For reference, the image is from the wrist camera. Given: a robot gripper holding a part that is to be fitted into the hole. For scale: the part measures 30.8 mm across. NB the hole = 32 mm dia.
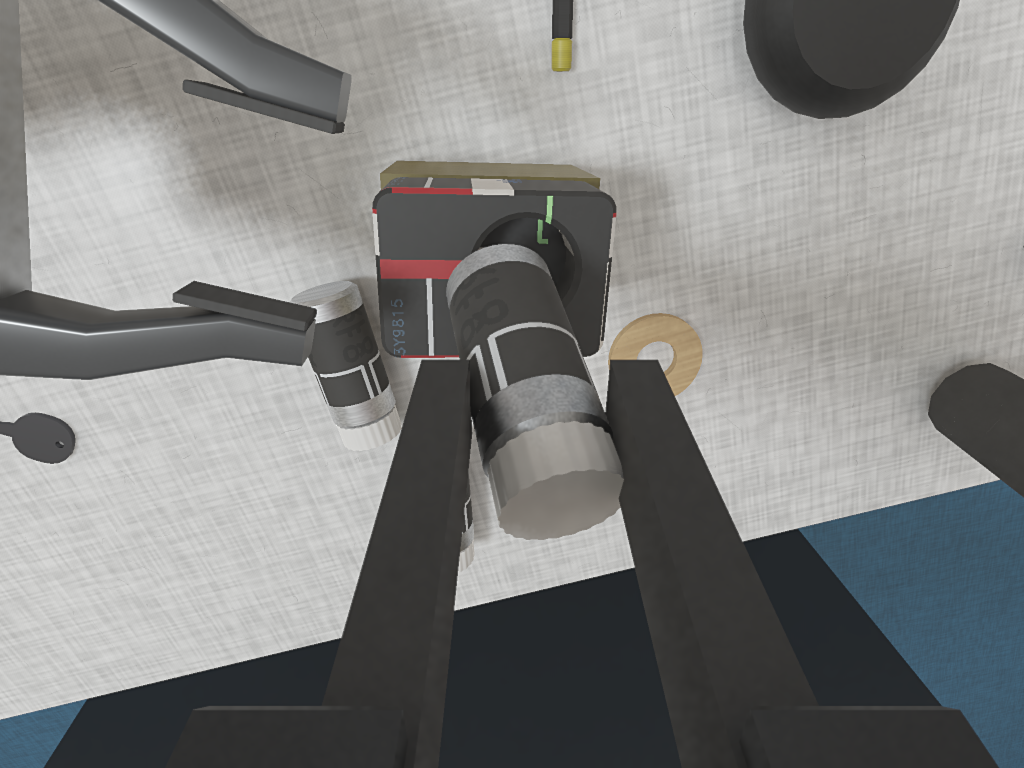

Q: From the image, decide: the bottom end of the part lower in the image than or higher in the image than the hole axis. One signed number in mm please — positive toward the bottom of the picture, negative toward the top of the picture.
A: 0.4

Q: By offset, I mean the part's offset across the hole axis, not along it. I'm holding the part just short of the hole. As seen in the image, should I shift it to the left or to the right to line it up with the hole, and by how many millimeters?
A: To the right, 9.7 mm

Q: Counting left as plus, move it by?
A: -9.7 mm

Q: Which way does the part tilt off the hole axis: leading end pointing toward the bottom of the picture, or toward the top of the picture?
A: Up

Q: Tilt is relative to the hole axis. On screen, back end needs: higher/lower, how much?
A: Higher, 25°

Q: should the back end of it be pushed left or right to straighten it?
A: left

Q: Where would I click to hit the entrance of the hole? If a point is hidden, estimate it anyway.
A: (525,270)

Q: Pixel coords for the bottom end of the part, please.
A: (497,283)

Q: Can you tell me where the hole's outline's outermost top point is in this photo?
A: (526,218)

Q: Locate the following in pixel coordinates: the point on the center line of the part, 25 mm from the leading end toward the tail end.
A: (515,343)

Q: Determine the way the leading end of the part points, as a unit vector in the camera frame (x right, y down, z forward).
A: [-0.21, -0.75, 0.63]

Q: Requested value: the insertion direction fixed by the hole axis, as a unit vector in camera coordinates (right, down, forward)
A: [-0.08, -0.42, 0.90]

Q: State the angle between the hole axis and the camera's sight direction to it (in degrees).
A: 15

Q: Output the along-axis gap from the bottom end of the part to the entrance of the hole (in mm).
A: 12.9

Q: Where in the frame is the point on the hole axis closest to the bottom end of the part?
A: (530,281)

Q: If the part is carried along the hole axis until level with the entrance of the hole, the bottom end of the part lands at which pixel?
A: (495,272)

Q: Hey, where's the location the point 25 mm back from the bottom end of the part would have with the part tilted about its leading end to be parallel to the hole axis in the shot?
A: (503,309)
